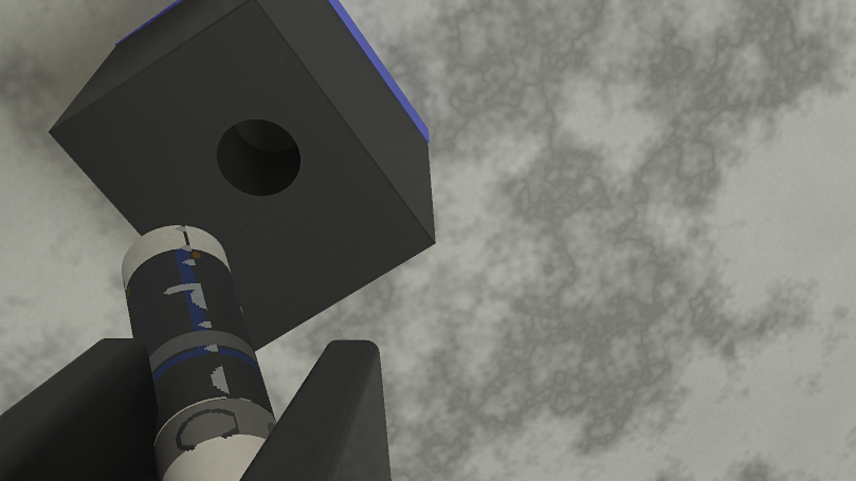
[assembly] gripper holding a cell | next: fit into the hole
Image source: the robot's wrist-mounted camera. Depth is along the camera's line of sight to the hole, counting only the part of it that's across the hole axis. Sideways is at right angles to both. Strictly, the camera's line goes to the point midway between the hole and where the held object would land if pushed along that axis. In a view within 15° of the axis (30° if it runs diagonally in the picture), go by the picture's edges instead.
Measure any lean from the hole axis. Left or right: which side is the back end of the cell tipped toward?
Right
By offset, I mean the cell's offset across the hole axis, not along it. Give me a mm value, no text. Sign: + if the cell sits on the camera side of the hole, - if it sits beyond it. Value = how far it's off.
7.1
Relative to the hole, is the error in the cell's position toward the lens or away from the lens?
Toward the lens
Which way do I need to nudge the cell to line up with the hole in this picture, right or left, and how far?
Right, 5.4 mm
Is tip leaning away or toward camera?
toward
